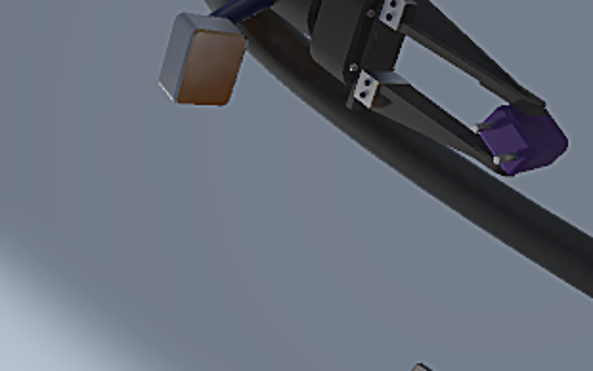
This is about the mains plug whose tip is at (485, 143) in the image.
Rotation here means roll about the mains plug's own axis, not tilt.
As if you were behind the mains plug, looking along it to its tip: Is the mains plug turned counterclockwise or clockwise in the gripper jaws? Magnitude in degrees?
Counterclockwise, 23°
